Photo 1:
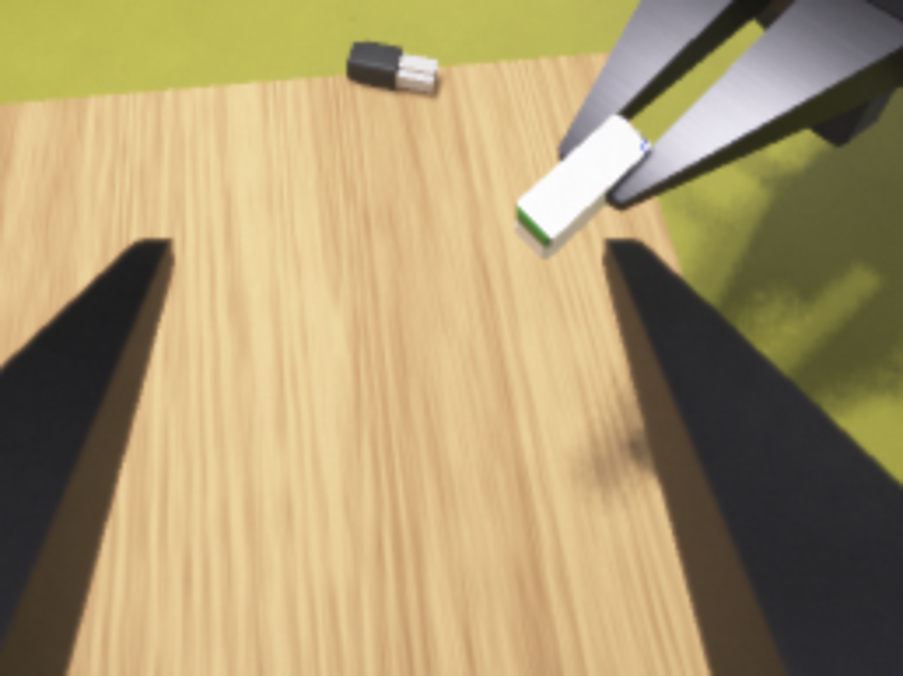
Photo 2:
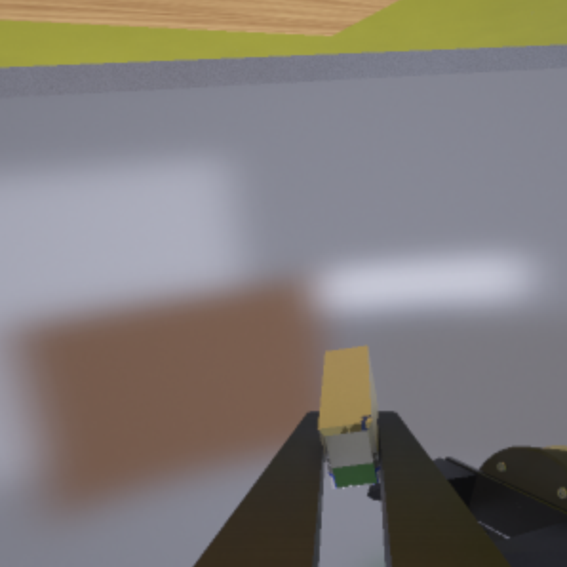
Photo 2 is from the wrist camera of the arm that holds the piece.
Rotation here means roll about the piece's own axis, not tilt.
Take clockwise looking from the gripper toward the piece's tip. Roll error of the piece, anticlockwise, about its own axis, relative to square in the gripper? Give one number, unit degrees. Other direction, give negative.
10

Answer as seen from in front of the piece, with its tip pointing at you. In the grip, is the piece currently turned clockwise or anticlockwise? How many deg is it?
10 degrees clockwise

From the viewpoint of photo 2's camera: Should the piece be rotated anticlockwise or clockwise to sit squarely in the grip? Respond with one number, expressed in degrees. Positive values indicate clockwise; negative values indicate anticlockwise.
10

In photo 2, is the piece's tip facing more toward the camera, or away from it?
away
